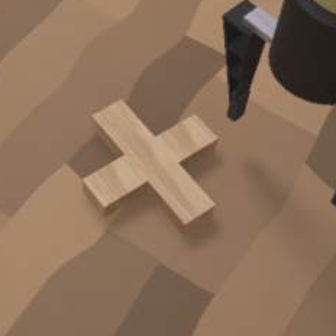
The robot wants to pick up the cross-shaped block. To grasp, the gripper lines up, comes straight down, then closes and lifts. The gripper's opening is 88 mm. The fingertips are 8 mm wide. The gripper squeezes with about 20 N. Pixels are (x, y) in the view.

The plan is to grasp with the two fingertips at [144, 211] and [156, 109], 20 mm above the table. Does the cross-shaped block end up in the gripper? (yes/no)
no
